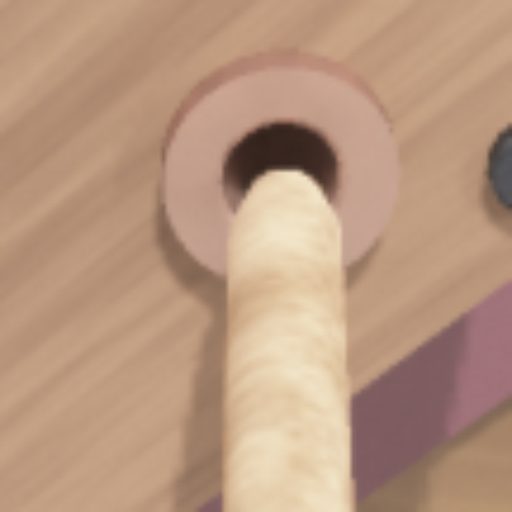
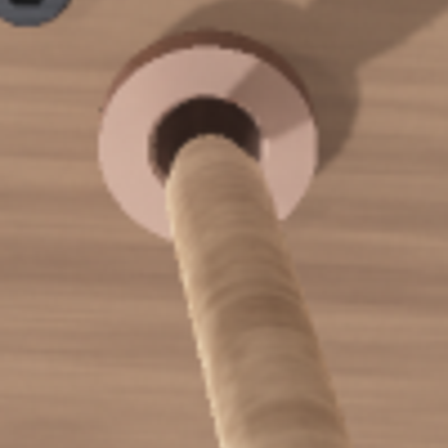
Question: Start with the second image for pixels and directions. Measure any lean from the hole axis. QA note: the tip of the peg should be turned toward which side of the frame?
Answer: Right

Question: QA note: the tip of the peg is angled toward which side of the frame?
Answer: Left

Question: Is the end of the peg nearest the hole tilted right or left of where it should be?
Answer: left

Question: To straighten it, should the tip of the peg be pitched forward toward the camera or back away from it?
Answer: The tip should be pitched forward toward the camera.

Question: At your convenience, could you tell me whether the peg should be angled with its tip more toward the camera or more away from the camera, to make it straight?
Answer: Toward
